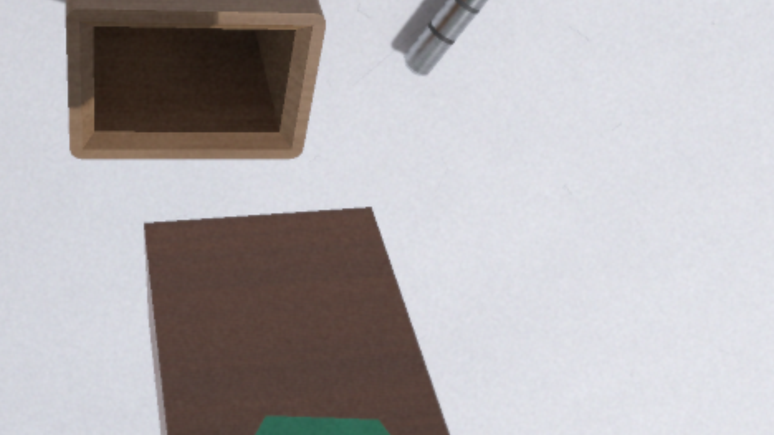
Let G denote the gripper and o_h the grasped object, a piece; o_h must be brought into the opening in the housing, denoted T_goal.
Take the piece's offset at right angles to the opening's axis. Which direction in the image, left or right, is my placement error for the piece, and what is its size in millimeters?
Right, 5 mm

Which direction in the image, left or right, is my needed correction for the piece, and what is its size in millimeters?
Left, 5 mm

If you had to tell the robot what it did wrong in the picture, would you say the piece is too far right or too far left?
I'd say it's too far right.

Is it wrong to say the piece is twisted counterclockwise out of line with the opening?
No

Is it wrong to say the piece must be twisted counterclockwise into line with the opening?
Yes

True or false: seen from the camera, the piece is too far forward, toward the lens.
False

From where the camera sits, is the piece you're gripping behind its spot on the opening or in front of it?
Behind

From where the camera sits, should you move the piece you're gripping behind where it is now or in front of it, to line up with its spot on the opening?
In front
